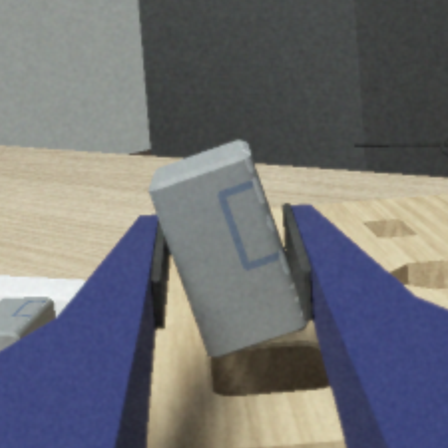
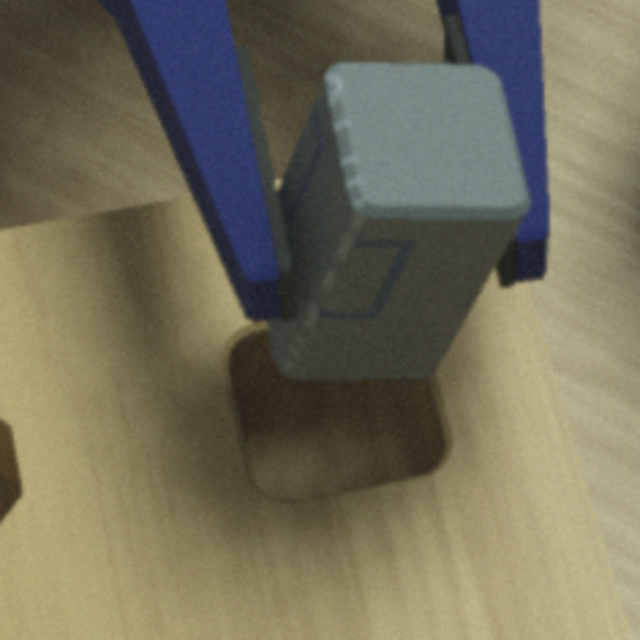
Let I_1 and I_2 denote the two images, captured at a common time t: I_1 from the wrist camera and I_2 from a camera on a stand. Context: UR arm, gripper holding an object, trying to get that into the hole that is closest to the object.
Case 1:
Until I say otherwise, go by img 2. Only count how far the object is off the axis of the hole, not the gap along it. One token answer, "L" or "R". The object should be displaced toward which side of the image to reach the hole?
L
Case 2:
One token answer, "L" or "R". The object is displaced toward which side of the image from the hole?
R
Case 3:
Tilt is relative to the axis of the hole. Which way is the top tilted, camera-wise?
Away from the camera.
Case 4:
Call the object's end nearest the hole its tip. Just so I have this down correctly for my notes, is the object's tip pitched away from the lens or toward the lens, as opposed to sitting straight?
Toward
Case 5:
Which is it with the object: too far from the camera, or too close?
Too far from the camera, 5 mm.
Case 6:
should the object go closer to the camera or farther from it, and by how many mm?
closer to the camera, 5 mm
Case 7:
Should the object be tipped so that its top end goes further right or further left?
left
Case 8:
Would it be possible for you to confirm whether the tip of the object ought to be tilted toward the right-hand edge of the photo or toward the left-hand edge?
It ought to be tilted toward the right-hand edge.
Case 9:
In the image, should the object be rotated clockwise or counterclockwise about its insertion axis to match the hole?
counterclockwise
